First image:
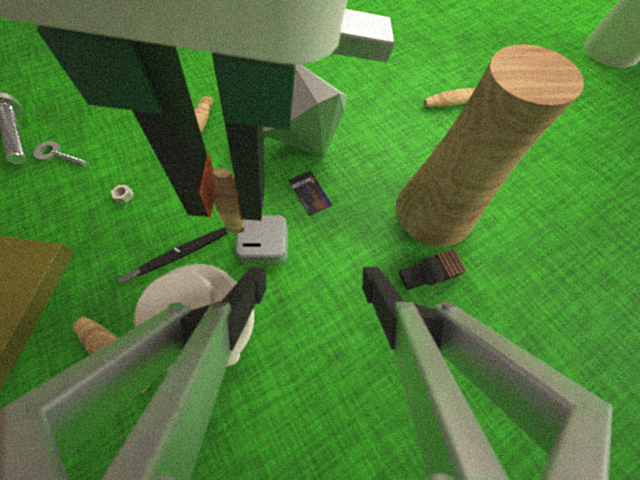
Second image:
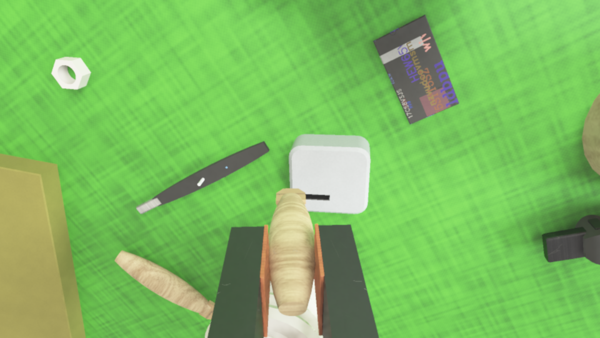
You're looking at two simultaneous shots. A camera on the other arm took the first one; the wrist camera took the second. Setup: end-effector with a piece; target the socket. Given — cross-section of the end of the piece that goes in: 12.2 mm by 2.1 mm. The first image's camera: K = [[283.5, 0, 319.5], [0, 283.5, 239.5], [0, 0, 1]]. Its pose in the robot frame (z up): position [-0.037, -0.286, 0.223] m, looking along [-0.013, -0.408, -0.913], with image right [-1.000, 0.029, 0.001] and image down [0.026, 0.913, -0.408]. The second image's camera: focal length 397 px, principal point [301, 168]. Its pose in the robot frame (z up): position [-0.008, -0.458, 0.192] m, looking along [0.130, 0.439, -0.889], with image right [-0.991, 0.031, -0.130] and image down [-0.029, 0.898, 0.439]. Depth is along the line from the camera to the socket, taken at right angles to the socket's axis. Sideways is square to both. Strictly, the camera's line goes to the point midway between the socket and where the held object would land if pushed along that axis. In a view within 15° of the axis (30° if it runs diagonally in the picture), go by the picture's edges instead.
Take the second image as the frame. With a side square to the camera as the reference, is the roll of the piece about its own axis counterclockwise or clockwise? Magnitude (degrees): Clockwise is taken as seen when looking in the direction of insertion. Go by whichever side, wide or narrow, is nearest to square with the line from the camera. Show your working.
Across its tip, its midline runs from [283, 189] to [298, 189]
Square to the camera, that would run from [283, 189] to [298, 189]
So it's rolled about 0°
Final answer: 0°

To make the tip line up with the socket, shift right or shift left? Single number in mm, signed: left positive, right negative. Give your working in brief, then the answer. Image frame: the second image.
Tip at [290, 189], socket at [315, 197]
Gap along the axis ≈ 6.8 mm
Pushed straight in, it lands at [293, 182]
Its miss has a component of 25.3 px left
Scale that way ≈ 2.21 px/mm
Offset = 25.3 / 2.21 = 11.4 mm
Final answer: -11.4

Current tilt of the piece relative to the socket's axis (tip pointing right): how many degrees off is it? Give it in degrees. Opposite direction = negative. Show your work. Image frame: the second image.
Tip at [290, 189]
50 mm back along its center line: [292, 266]
If it were straight, that would be at [266, 265]
The difference has a component of 24.7 px right
At about 3.1 px/mm, that's 24.7 / 3.1 = 8.0 mm
Its tail end leans asin(8.0 / 50) = 9° that way, so its tip points left
Final answer: -9

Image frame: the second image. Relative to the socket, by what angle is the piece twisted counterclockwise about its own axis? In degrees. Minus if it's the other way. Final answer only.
-1

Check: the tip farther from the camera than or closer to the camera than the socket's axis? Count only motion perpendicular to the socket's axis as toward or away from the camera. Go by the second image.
Closer

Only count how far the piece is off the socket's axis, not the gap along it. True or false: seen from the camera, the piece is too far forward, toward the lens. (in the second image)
True

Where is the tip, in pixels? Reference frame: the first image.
[236, 232]

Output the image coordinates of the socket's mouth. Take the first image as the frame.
[251, 245]

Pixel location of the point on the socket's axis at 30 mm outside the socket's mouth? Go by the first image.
[241, 226]

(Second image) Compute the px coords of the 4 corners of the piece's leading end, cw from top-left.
[283, 188], [298, 188], [298, 190], [283, 190]

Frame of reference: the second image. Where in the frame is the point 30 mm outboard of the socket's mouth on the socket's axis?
[307, 236]

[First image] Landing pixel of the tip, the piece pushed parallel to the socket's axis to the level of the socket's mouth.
[238, 236]
